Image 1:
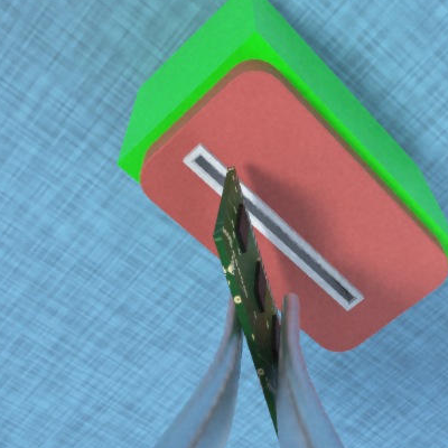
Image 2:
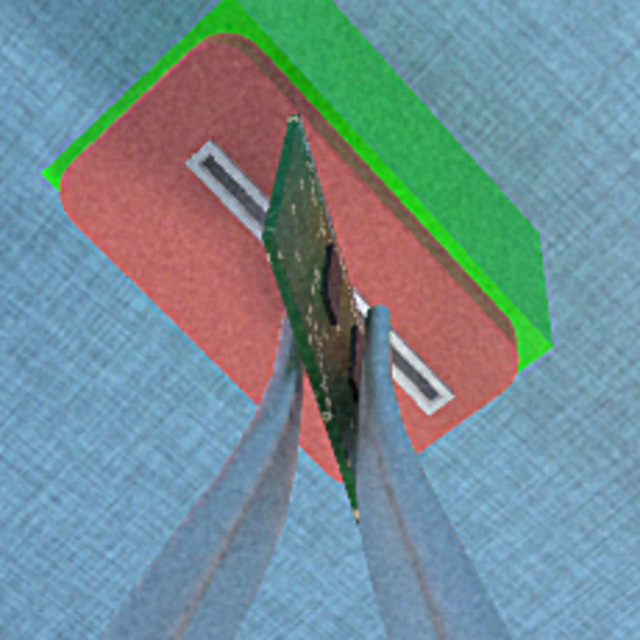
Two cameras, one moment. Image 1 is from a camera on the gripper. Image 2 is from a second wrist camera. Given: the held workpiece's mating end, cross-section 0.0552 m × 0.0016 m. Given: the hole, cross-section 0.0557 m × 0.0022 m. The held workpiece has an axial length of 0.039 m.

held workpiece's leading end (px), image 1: (263, 274)
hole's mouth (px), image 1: (279, 234)
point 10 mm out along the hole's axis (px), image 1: (282, 255)
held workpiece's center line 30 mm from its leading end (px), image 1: (259, 340)
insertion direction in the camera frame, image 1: [-0.06, -0.52, 0.85]
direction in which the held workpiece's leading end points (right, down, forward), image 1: [0.01, -0.42, 0.91]
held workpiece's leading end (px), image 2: (343, 276)
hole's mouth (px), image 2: (323, 283)
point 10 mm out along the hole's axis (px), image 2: (315, 308)
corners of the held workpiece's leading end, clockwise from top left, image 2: (290, 120), (301, 117), (390, 412), (380, 414)
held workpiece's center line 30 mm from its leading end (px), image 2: (334, 387)
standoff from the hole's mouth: 9 mm
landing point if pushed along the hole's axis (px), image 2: (350, 253)
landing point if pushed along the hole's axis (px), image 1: (261, 254)

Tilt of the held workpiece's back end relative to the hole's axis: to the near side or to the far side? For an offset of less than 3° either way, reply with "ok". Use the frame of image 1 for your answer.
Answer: near side

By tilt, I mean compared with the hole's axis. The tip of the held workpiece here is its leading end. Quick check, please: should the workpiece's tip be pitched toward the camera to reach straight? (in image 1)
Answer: Yes

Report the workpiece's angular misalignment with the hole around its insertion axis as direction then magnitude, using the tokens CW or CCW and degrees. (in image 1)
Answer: CW 28

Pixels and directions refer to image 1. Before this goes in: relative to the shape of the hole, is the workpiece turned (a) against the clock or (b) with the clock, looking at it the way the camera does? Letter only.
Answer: b

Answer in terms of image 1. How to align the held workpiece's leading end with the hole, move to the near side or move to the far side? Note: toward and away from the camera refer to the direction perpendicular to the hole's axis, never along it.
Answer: near side

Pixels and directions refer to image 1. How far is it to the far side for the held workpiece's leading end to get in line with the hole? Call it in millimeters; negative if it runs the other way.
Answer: -5

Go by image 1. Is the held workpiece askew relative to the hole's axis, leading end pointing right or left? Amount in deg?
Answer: right, 3°

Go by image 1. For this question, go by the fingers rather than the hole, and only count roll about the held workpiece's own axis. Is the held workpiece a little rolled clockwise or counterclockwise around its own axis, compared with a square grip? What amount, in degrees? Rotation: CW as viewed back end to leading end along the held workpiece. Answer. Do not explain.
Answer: counterclockwise, 19°

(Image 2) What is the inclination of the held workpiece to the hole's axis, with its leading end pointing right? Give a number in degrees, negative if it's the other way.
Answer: -6

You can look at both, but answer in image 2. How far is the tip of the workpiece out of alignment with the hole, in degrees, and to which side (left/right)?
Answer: 6 degrees, left

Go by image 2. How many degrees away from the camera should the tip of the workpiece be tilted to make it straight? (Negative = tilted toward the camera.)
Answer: 5°
